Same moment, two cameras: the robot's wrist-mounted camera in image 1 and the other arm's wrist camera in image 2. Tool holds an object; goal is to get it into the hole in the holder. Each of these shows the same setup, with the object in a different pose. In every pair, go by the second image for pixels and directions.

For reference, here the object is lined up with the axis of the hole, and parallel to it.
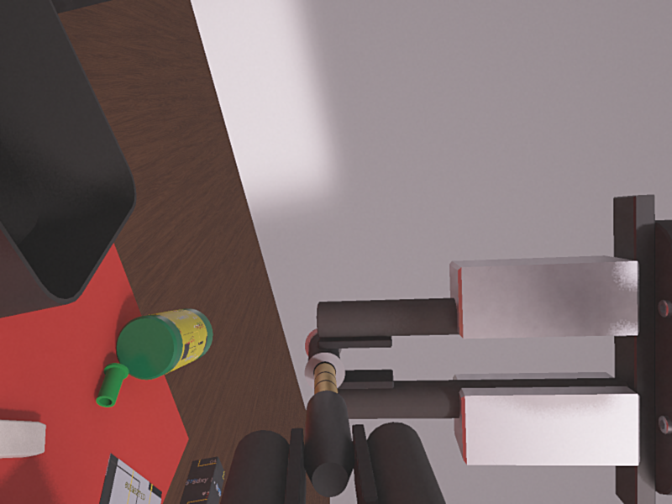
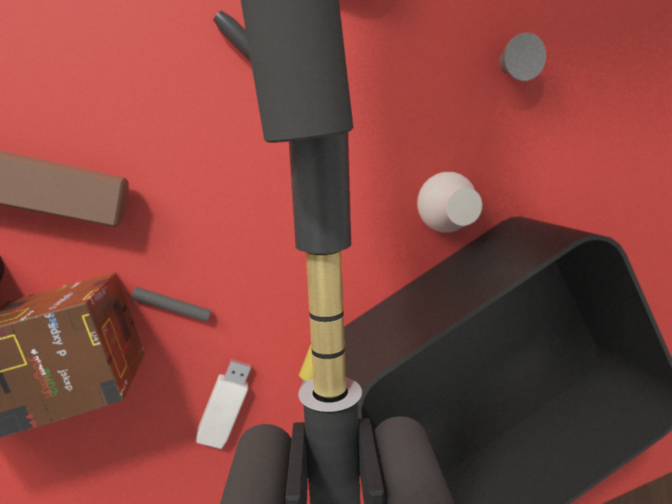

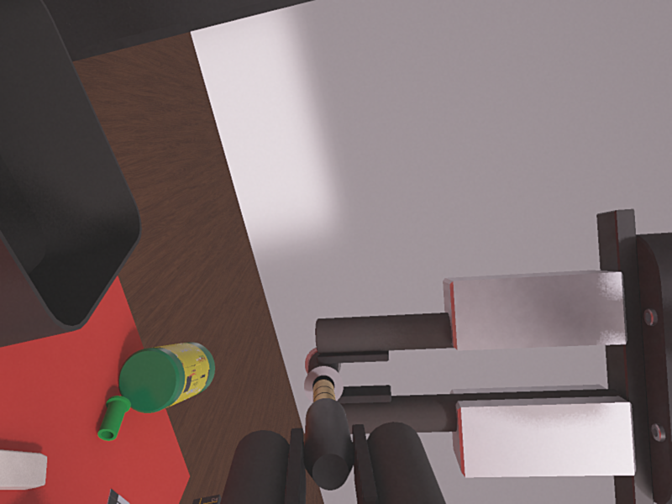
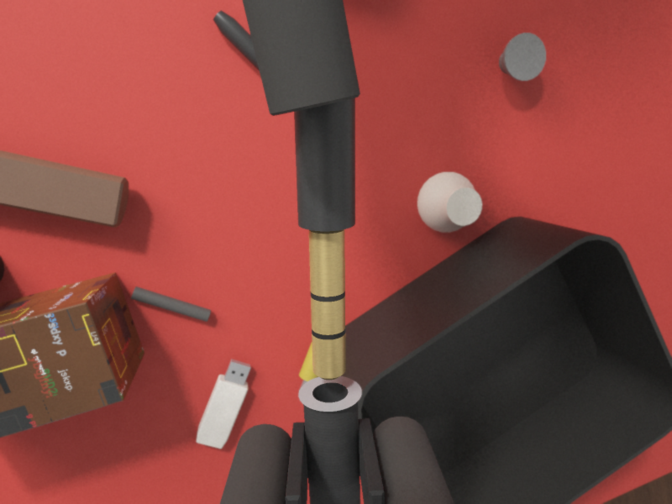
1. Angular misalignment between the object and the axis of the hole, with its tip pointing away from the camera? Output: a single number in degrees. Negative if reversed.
1
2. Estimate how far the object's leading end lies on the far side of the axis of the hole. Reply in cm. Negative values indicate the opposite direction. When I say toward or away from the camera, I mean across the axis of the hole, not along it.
0.01
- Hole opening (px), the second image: [330, 392]
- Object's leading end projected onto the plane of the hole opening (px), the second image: [330, 392]
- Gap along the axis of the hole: 0.41 cm

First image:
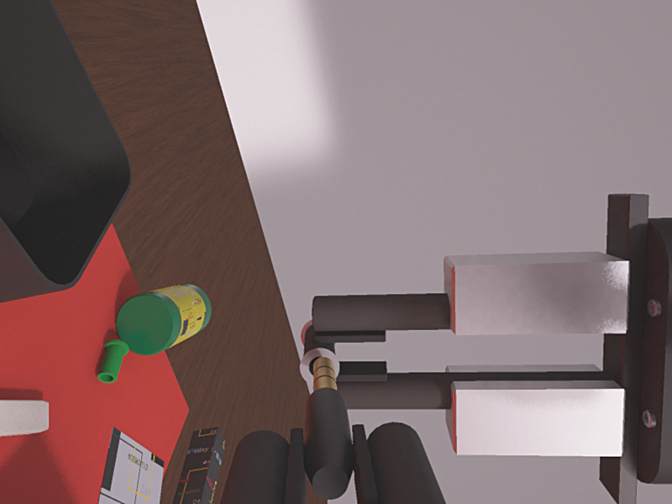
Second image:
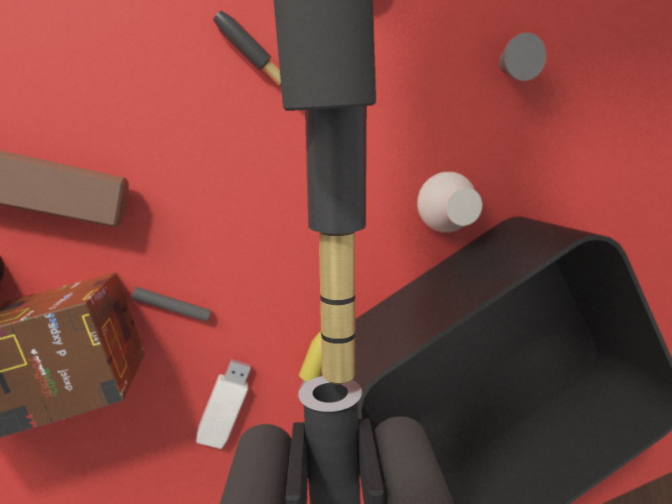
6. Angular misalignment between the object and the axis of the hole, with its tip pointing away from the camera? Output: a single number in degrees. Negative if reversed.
0
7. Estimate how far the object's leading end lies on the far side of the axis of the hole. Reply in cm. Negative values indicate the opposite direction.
-0.12
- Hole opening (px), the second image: [330, 392]
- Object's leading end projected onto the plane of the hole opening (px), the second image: [339, 395]
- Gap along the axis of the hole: 0.39 cm
